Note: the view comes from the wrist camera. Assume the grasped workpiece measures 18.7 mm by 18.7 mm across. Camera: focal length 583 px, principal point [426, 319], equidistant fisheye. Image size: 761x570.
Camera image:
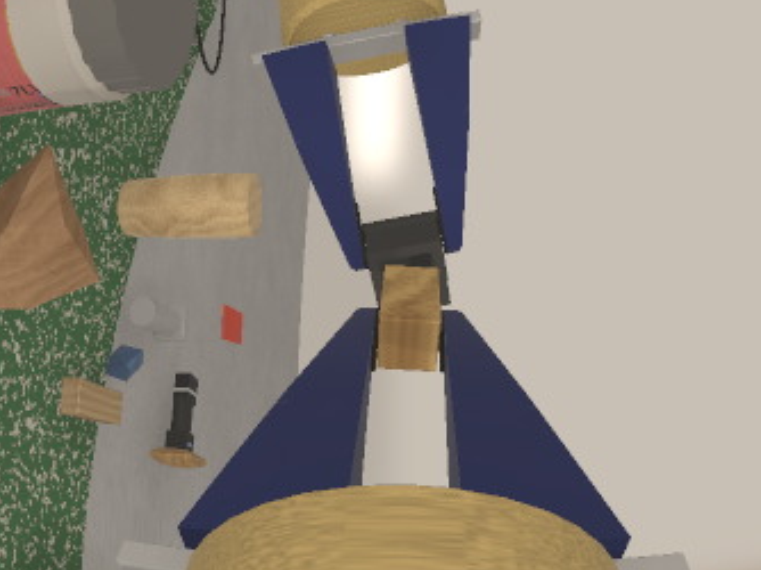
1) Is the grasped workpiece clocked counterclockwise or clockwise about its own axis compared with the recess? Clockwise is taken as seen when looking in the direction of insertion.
Clockwise

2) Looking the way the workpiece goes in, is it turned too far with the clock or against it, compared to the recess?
With it

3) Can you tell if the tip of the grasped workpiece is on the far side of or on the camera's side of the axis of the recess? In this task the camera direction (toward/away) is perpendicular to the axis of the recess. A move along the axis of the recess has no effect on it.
Camera's side

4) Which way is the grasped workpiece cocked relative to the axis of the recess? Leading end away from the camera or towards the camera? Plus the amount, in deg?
Away, 2°

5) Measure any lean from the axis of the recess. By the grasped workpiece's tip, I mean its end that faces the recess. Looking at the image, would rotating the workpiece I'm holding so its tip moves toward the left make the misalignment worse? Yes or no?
No
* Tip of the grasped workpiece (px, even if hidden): [409, 289]
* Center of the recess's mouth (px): [409, 279]
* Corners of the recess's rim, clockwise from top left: [380, 263], [430, 253], [437, 296], [390, 305]
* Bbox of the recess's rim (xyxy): [380, 253, 437, 305]
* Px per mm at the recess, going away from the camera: 2.2
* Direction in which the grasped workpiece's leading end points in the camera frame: [-0.01, -0.51, 0.86]
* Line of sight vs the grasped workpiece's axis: 28°
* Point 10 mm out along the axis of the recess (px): [411, 292]
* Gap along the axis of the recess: 0.0229 m
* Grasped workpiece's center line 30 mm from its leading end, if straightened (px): [416, 335]
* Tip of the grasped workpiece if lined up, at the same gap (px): [413, 309]
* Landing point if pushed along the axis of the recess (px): [406, 260]
